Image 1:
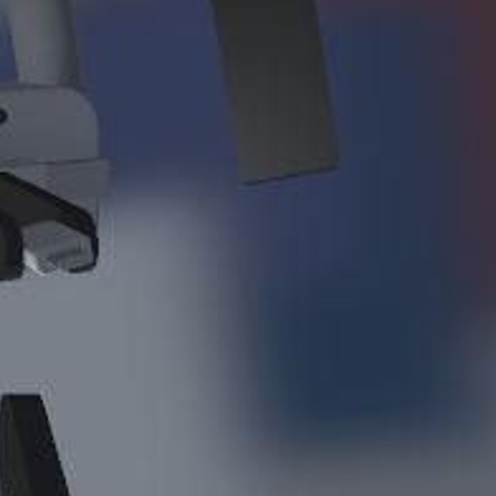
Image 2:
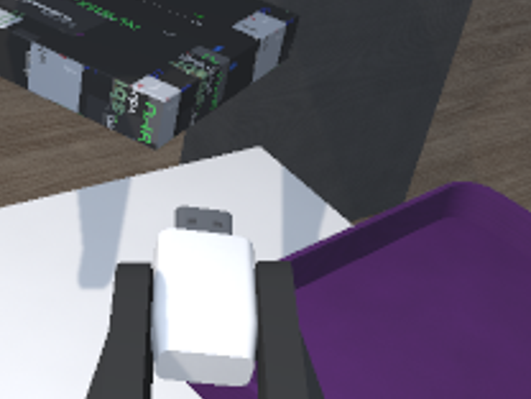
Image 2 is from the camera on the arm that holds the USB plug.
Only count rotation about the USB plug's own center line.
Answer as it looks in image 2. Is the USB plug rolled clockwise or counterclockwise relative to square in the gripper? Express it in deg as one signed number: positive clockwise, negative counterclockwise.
+10
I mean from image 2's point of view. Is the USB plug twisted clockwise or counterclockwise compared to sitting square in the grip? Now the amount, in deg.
clockwise, 10°
